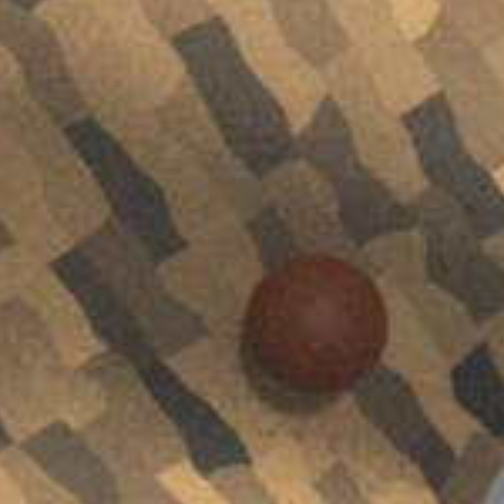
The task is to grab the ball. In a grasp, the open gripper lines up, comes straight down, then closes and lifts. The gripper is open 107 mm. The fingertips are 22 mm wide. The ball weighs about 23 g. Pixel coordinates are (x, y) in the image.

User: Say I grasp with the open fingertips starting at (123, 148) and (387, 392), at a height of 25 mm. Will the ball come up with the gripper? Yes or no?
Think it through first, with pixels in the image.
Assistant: Way in: clear.
The fingers overlap it by 17 mm from their tips.
Width at the pads: 40 mm
Once gripped, the pads press on it about 10° from head-on.
Weight: about 23 g
Center of mass: (315, 323), 1 mm horizontally from the middle of where it's gripped
The pads can hold that.
Answer: Yes
